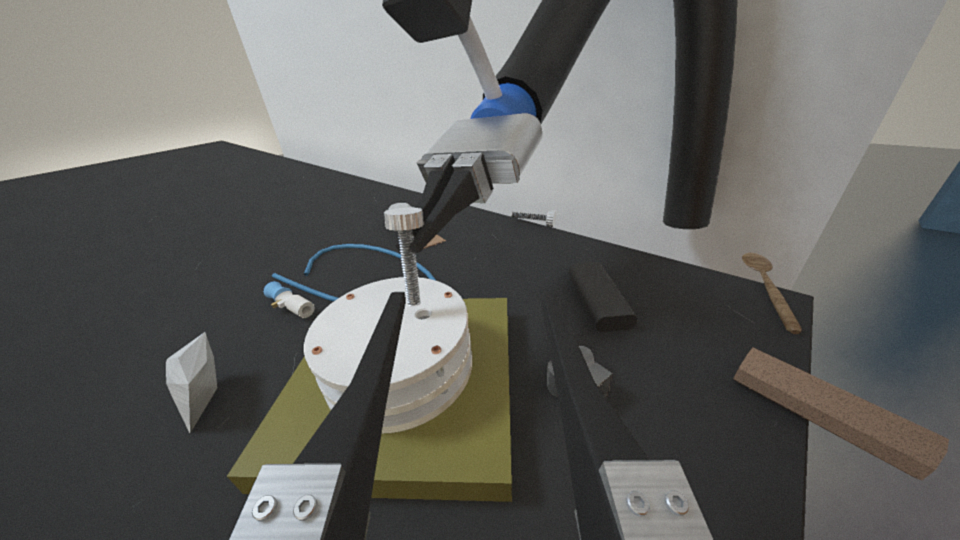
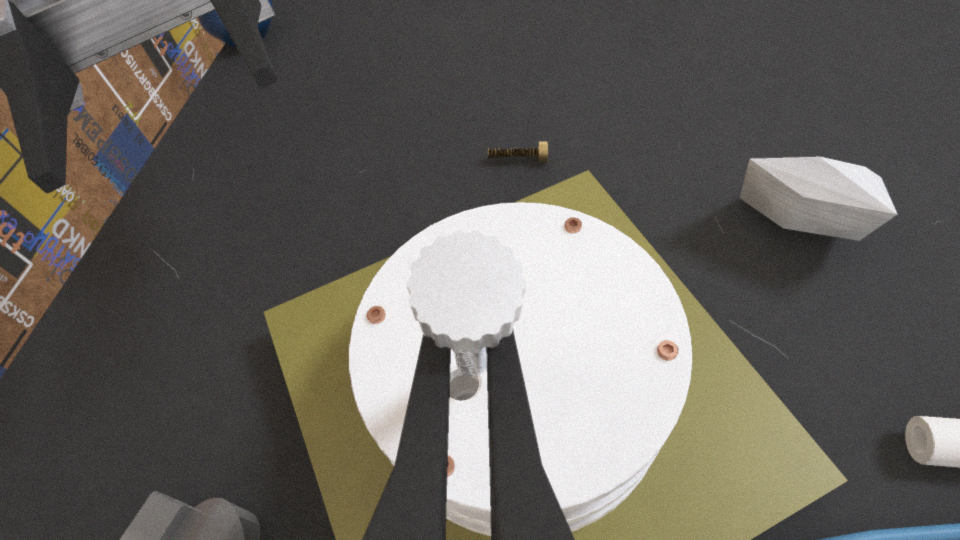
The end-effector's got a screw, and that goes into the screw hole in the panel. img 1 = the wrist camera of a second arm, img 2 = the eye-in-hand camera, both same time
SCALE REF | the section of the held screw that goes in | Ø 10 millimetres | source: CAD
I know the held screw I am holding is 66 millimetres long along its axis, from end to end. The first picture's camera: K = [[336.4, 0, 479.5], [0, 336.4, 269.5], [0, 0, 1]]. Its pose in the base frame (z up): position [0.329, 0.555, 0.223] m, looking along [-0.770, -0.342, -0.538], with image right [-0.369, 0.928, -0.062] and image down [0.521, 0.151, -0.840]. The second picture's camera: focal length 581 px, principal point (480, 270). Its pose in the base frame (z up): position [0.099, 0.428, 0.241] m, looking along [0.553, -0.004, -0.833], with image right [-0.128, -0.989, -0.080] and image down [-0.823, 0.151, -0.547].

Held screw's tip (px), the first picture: (414, 303)
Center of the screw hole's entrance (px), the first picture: (423, 313)
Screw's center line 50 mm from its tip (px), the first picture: (406, 235)
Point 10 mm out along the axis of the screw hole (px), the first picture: (421, 302)
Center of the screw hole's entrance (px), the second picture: (461, 383)
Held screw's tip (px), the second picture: (472, 362)
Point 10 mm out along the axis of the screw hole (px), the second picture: (458, 370)
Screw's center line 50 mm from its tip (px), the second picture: (468, 309)
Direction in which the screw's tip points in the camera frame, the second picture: [0.01, 0.39, 0.92]
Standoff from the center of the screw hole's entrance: 9.8 mm
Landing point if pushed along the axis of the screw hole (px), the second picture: (474, 374)
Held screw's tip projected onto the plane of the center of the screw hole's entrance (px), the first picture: (416, 314)
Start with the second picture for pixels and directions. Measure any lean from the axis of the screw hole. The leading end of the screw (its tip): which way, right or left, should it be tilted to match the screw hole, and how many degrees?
Right, 2°
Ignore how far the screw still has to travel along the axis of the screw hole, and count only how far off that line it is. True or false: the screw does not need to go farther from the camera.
True
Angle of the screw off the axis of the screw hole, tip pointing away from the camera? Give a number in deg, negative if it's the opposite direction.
11
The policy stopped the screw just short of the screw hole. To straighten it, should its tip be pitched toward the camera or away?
Its tip should be pitched toward the camera.
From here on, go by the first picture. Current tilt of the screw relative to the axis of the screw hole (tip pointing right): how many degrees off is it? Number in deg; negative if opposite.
-4
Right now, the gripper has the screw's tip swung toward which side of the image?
Left
